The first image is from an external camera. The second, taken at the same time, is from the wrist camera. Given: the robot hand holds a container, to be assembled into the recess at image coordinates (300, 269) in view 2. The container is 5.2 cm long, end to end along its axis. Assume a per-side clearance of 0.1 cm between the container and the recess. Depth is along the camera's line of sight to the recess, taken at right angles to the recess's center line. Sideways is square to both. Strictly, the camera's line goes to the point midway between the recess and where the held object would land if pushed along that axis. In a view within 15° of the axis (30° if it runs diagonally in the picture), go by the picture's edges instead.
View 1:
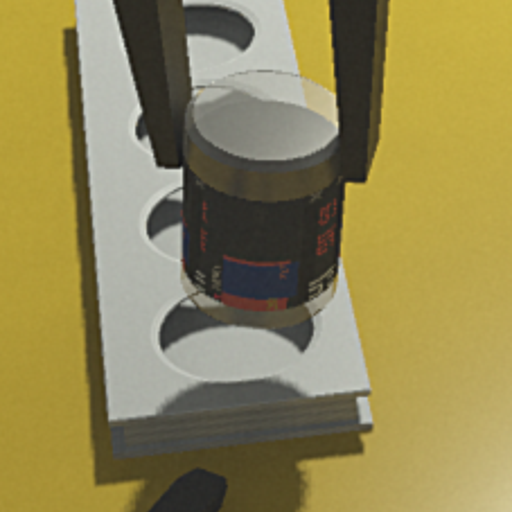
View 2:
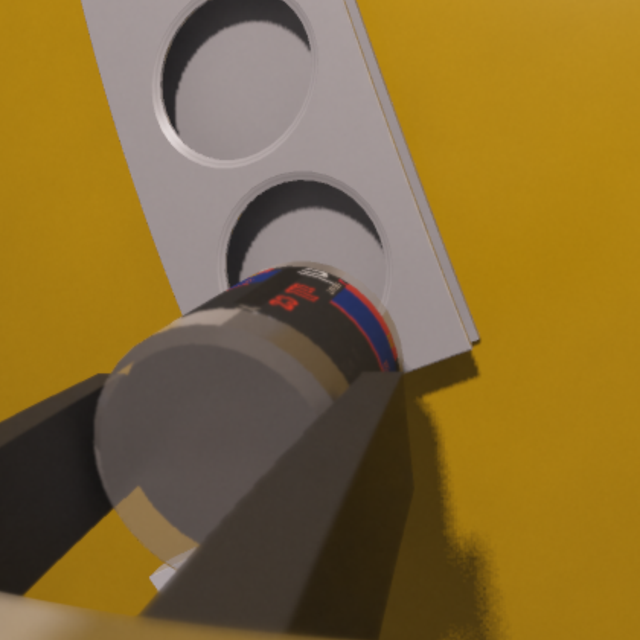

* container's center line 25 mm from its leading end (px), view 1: (262, 204)
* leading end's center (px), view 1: (258, 281)
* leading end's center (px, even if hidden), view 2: (307, 359)
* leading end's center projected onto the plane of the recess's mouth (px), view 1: (266, 366)
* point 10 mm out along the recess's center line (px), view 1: (232, 297)
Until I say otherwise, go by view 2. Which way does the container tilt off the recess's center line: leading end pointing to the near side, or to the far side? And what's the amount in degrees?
5.5 degrees to the far side
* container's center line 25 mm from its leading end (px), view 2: (270, 402)
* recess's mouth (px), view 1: (235, 327)
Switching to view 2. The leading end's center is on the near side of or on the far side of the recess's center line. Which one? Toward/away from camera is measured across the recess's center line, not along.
near side
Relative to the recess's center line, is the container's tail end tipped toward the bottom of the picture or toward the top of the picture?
down
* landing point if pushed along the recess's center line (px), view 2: (350, 329)
